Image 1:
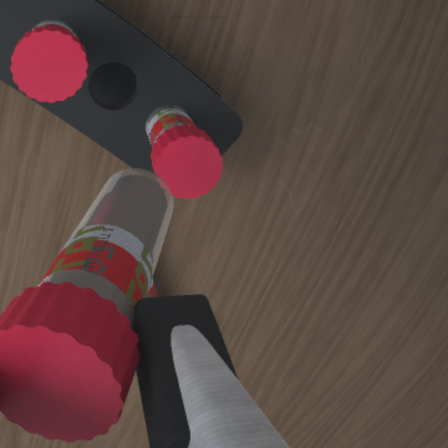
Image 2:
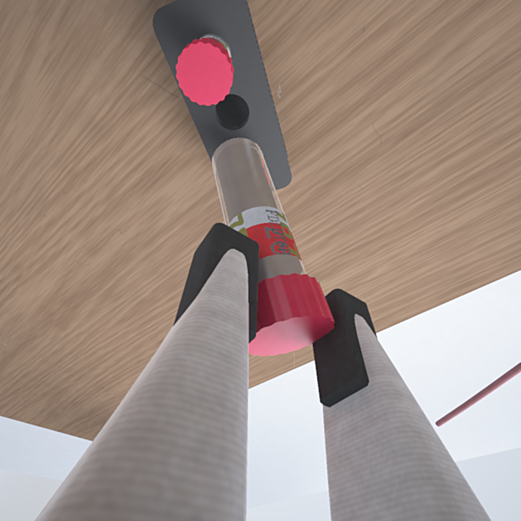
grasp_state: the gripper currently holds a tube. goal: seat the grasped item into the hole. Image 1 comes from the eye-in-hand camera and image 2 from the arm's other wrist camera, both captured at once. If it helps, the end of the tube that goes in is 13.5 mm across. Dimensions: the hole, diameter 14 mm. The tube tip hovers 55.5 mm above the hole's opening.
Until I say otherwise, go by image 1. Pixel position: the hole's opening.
[113, 86]

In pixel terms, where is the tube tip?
[138, 200]

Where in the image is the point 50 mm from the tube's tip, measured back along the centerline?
[48, 384]

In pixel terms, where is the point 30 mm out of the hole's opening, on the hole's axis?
[124, 120]

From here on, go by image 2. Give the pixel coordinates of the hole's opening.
[232, 112]

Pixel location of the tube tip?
[236, 158]

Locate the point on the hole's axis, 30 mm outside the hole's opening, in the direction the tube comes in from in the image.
[228, 142]

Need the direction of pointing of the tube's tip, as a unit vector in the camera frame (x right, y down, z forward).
[-0.22, -0.80, 0.55]

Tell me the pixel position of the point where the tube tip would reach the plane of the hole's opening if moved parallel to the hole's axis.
[240, 97]

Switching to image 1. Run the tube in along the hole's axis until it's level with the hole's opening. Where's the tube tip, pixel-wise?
[114, 109]

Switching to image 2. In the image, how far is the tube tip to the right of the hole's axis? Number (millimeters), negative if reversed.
2.8

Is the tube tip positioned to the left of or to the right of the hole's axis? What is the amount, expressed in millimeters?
Right, 2.8 mm

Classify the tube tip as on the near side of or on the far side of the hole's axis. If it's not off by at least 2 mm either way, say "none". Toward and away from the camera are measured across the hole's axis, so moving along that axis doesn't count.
Near side

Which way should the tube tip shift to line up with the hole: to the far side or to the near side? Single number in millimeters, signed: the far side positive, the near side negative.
6.3

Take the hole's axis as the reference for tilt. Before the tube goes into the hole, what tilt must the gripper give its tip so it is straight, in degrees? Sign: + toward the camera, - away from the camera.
-11°

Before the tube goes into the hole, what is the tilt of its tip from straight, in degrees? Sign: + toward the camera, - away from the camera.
+11°

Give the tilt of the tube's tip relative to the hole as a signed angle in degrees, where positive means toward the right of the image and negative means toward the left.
-13°

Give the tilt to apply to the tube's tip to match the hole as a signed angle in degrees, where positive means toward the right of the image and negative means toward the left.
+13°

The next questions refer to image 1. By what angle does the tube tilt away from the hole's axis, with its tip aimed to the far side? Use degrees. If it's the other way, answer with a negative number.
9

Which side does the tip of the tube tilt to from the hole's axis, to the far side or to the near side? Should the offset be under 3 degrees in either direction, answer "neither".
Far side

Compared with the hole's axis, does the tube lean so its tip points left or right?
Right

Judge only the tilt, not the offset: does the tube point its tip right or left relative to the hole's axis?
Right
